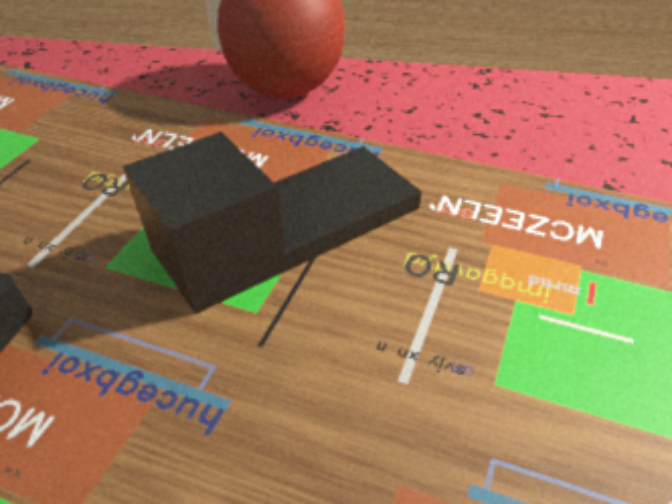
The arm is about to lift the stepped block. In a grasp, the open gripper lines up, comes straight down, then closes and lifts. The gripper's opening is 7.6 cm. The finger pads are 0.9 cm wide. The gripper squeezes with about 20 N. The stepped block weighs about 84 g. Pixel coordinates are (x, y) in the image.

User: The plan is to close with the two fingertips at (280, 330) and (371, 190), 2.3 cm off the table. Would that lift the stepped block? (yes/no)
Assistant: no
